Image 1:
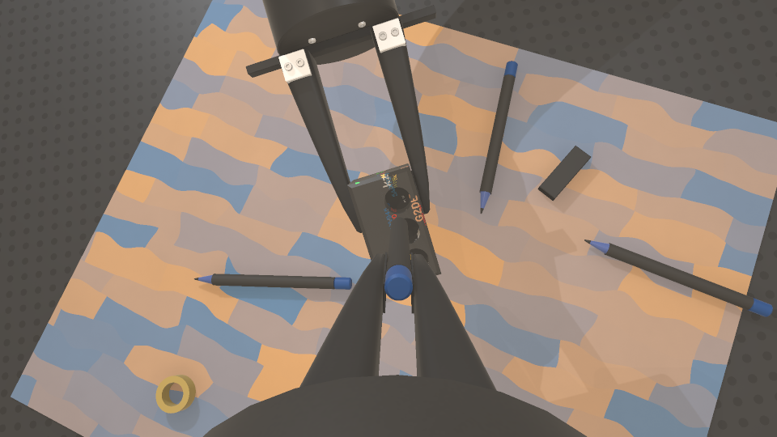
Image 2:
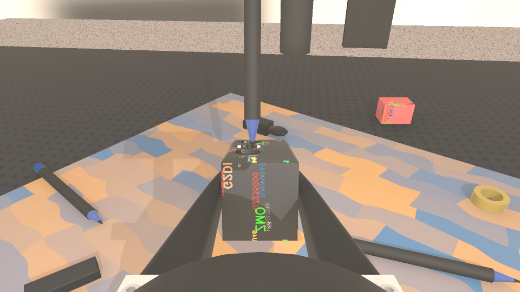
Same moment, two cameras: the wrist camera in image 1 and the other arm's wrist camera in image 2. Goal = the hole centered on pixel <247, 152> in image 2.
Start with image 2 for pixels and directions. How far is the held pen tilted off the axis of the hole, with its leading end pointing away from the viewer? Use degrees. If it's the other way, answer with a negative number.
-1
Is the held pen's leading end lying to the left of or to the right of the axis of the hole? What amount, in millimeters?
Right, 2.9 mm
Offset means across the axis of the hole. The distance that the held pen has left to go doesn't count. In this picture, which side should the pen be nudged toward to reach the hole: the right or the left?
It should be nudged toward the left.
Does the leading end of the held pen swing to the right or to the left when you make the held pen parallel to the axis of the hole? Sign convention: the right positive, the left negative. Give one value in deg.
0
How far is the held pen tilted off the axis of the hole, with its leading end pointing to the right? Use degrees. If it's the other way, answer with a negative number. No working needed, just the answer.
0
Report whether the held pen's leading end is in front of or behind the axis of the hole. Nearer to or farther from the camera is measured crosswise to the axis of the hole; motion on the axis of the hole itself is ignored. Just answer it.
Behind
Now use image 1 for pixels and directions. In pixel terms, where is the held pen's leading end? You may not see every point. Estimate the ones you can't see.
[399, 220]
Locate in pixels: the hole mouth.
[397, 200]
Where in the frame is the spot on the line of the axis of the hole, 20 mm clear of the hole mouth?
[397, 204]
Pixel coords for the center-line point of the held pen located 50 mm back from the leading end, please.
[399, 236]
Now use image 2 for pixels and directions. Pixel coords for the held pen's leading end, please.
[252, 148]
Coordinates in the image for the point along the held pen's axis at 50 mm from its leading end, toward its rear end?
[252, 63]
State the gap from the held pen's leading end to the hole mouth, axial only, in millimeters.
0.2 mm
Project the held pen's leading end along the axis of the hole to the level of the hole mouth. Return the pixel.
[252, 148]
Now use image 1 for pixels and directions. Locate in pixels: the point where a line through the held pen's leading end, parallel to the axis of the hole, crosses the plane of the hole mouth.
[399, 220]
